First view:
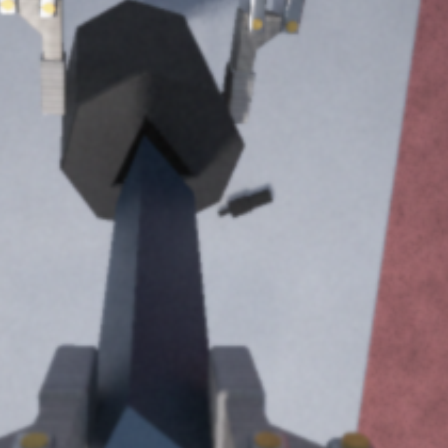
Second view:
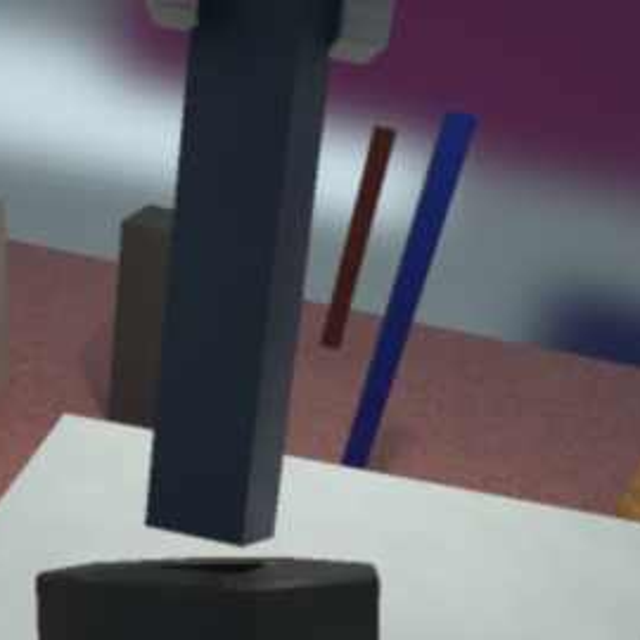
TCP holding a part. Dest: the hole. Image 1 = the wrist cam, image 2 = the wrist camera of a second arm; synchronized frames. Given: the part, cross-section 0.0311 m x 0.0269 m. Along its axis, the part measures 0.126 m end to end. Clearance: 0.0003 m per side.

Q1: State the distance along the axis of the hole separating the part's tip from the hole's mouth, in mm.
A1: 6.3
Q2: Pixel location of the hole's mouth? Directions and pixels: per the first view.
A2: (151, 160)
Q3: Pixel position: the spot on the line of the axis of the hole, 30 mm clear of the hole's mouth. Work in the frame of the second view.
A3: (218, 424)
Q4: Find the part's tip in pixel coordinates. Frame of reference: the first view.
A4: (151, 177)
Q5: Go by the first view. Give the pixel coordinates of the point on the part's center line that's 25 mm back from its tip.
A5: (150, 211)
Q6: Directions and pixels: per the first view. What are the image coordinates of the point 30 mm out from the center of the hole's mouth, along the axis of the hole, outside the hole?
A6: (159, 203)
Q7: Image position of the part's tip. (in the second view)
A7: (220, 536)
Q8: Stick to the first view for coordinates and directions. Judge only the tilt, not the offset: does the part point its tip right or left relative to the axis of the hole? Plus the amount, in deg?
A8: 6° right
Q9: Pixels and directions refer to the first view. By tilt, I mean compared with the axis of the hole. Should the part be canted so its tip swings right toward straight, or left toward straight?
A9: Left
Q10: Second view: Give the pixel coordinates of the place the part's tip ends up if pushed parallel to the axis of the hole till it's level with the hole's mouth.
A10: (220, 565)
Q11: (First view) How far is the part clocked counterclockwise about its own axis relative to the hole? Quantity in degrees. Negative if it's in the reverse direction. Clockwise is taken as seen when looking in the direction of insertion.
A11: 3
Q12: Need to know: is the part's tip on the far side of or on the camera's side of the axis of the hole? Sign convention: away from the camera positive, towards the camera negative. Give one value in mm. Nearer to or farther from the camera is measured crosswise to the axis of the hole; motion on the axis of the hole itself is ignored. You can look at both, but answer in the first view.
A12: 3.8
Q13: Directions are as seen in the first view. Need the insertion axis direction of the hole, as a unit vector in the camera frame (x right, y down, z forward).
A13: [-0.14, -0.59, 0.79]
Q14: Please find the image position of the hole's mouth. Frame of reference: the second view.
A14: (220, 566)
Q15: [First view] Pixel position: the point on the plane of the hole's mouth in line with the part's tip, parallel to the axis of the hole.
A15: (150, 169)
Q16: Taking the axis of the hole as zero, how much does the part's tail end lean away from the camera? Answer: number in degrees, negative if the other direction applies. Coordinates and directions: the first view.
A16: -5
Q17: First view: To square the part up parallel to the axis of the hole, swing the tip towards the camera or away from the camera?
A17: Towards
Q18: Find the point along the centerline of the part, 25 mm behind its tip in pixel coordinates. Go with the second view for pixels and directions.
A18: (232, 421)
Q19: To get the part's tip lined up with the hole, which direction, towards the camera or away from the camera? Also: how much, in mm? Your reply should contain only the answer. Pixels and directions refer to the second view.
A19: 3.9 mm towards
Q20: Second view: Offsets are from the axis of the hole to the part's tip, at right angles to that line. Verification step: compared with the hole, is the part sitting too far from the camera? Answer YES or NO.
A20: YES
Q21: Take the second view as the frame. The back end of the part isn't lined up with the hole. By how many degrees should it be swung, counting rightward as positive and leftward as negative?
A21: -7°
